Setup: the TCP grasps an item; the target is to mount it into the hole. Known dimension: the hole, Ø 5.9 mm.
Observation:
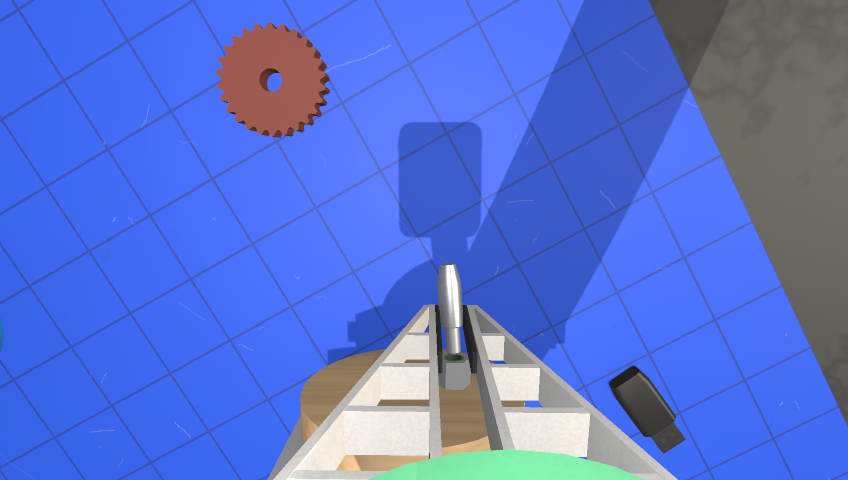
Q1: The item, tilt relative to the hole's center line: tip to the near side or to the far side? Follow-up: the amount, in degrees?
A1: near side, 3°
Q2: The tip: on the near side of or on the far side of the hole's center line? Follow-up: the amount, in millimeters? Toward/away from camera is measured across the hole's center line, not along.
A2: far side, 0.6 mm
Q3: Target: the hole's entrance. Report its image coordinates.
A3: (453, 357)
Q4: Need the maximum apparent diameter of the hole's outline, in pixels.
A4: 16 px
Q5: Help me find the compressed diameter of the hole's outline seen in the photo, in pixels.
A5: 6 px
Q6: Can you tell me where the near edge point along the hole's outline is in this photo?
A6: (453, 360)
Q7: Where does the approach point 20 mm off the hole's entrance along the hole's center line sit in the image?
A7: (454, 305)
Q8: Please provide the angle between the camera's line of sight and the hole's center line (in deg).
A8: 68°
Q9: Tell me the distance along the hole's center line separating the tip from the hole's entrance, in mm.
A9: 1.5 mm
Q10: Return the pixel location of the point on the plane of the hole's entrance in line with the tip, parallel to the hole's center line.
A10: (453, 357)
